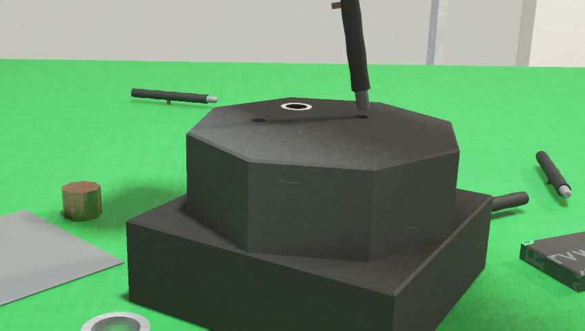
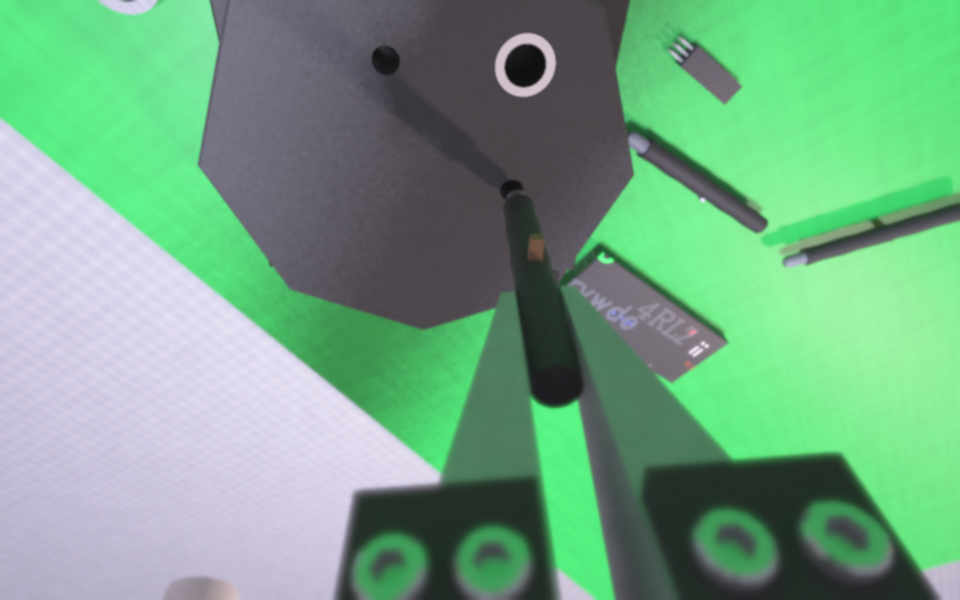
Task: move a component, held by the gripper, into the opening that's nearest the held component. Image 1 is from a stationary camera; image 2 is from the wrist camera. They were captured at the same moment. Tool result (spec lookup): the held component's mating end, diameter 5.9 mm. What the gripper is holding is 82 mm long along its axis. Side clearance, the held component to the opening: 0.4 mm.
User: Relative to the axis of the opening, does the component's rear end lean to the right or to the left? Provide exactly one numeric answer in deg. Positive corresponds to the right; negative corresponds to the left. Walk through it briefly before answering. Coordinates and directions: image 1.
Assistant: Tip at (363, 109)
30 mm back along its center line: (355, 43)
If it were straight, that would be at (367, 42)
The difference has a component of 12.5 px to the left
At about 2.31 px/mm, that's 12.5 / 2.31 = 5.4 mm
Its rear end leans asin(5.4 / 30) = 10° that way, so its tip points to the right
So: -10

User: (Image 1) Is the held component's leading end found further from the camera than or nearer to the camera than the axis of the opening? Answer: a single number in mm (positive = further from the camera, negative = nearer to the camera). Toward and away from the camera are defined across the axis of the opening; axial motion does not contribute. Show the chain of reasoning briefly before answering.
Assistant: Image 1: tip at (363, 109), opening at (360, 116)
Image 2: tip at (516, 198), opening at (511, 190)
Let g be the gap along the axis, d the offset away from image 1's camera, and s the offset to the right in image 1
s ≈ 1.0 mm
In image 1 it looks 3.1 mm out along the axis: 0.97 g + 0.23 d = 3.1
In image 2 it looks 0.8 mm across the axis (right is positive): 0.99 d + 0.11 s = 0.8
Solving: g = 3.0 mm, d = 0.7 mm
So: 0.7
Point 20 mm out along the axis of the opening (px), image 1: (363, 72)
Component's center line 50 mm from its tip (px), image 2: (534, 282)
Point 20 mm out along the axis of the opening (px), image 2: (521, 228)
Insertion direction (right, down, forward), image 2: [-0.06, -0.63, 0.78]
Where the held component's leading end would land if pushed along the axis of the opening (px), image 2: (515, 192)
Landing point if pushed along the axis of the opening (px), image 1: (363, 116)

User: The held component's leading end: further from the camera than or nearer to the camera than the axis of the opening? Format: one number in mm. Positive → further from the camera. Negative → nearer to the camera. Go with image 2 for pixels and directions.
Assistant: 1.0
